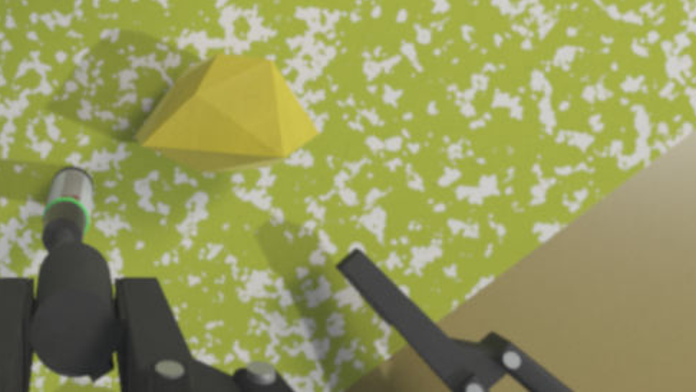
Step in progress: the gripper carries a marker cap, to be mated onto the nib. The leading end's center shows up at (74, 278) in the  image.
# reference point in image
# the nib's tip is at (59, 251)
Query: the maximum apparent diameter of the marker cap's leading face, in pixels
74
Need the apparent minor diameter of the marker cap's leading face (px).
73
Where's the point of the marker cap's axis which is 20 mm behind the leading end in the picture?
(74, 311)
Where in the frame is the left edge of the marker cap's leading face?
(38, 272)
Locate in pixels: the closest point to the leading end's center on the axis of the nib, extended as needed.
(53, 286)
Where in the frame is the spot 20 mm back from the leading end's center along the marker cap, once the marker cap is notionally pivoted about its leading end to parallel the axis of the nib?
(69, 315)
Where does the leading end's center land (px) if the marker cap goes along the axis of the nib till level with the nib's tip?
(78, 243)
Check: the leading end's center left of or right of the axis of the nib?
Right
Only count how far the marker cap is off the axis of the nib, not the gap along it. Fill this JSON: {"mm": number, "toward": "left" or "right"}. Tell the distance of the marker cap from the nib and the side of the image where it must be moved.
{"mm": 5, "toward": "left"}
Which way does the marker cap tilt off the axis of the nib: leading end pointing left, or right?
Left
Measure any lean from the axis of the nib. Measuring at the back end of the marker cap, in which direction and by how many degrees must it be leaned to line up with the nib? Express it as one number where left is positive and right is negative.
+3°
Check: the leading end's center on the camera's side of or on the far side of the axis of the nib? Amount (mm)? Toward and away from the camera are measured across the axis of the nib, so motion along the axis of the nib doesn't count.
3 mm to the camera's side
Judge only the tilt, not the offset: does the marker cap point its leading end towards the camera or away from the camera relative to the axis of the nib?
Away
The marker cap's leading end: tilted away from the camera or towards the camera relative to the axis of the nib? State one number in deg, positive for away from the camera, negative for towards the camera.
3
